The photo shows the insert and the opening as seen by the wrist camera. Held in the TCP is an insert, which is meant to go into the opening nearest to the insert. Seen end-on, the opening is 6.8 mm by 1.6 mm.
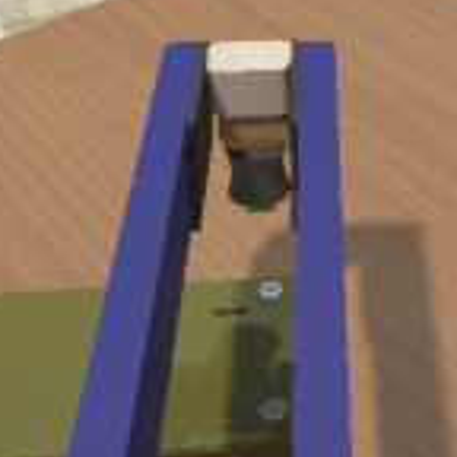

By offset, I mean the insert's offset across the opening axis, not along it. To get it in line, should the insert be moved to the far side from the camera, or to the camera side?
To the camera side, 3.0 mm.
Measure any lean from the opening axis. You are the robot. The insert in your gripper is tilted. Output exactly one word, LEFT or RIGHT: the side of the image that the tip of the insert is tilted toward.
RIGHT
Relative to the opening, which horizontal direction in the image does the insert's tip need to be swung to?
Left
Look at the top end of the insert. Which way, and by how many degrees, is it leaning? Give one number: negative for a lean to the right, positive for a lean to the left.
+2°
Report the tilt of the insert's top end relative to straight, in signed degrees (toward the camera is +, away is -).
+7°
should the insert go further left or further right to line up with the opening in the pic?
further left
